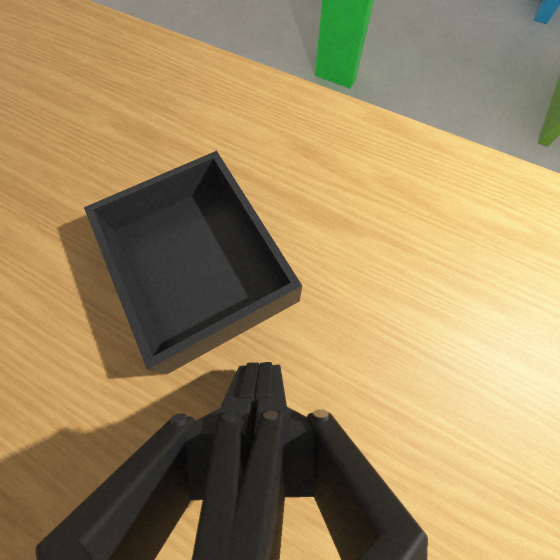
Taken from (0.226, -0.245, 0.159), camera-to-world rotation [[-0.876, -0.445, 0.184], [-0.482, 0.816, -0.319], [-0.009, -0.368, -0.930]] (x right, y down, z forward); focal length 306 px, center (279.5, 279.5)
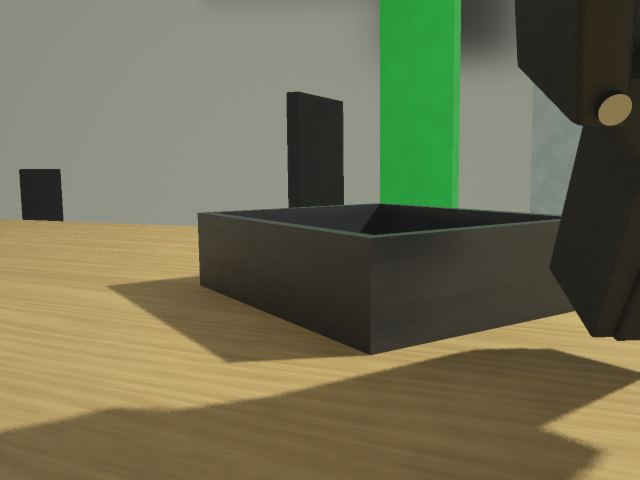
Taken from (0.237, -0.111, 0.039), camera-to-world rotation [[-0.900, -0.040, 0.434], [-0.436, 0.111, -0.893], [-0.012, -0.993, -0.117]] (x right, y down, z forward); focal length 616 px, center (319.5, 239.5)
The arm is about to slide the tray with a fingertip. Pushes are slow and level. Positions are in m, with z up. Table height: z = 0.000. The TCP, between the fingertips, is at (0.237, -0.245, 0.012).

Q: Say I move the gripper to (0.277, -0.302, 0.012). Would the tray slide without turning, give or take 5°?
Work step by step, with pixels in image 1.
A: The push goes from (260, 387) to (250, 251).
In image 1, it goes mostly up.
The center of mass is at (195, 258).
The push's line passes right of the center of mass.
Pushing up, right of the center of mass, turns it counterclockwise.
Answer: No

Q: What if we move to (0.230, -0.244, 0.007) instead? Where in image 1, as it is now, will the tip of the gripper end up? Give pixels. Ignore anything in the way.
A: (274, 396)
